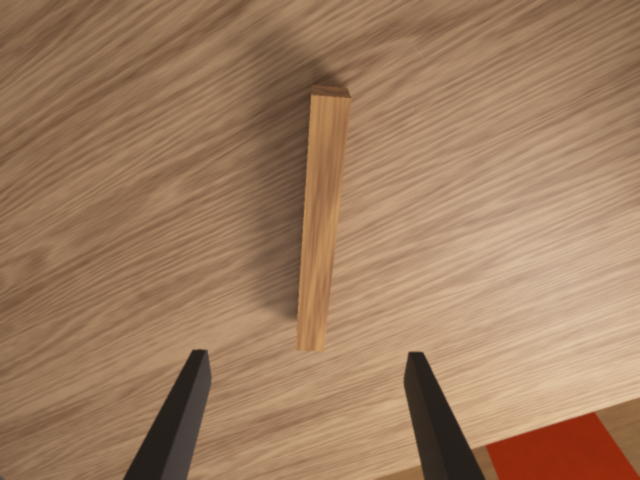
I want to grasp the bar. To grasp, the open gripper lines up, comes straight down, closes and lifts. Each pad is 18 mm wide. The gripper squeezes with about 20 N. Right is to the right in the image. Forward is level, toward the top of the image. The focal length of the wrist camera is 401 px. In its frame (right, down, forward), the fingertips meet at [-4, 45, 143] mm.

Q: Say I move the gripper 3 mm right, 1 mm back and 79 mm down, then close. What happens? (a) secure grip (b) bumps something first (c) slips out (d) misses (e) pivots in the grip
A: d

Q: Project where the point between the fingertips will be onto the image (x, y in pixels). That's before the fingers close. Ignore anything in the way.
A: [315, 250]
